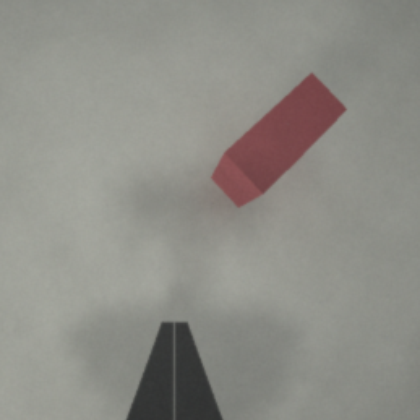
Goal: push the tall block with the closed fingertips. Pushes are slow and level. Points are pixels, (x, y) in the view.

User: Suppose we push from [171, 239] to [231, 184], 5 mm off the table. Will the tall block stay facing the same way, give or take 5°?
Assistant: Yes.
